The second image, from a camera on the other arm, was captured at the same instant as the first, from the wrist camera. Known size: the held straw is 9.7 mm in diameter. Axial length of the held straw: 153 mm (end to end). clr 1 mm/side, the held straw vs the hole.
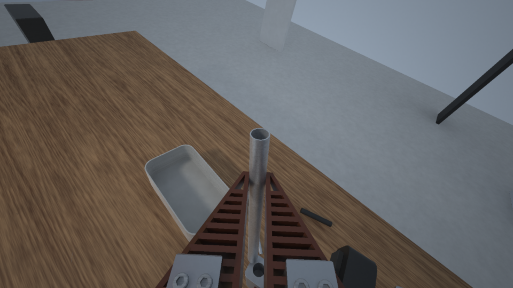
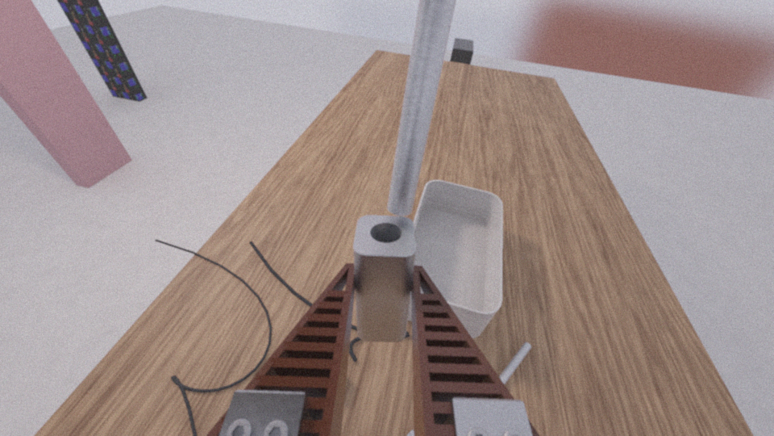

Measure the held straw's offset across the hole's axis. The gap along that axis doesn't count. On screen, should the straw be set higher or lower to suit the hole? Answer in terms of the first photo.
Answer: lower

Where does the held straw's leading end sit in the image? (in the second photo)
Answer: (399, 208)

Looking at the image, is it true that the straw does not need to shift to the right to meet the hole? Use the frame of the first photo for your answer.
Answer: No

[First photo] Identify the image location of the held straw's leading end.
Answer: (252, 257)

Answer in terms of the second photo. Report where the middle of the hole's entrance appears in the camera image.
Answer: (386, 232)

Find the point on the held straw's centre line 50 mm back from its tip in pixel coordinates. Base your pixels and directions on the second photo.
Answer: (425, 65)

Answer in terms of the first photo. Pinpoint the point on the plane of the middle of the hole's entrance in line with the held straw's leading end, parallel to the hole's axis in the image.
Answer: (252, 258)

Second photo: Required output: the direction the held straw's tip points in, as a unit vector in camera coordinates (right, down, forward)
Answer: [-0.13, 0.83, 0.54]

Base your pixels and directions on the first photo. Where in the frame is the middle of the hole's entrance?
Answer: (258, 269)

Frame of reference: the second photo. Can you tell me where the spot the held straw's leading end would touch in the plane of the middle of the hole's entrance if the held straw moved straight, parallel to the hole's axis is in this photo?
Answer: (398, 216)

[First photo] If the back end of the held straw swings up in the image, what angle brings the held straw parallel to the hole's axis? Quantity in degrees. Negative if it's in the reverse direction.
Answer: -6

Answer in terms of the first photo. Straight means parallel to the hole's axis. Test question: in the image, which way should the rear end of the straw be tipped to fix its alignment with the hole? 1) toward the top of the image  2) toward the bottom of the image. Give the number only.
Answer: 2
